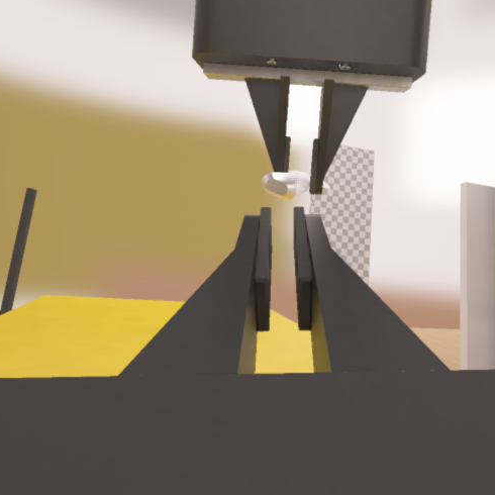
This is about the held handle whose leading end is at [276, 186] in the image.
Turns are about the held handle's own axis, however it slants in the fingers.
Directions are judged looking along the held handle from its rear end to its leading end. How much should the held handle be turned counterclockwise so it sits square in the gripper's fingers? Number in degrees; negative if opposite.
-19

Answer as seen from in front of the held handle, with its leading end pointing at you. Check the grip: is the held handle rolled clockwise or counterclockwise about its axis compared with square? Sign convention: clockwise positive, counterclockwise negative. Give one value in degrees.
19
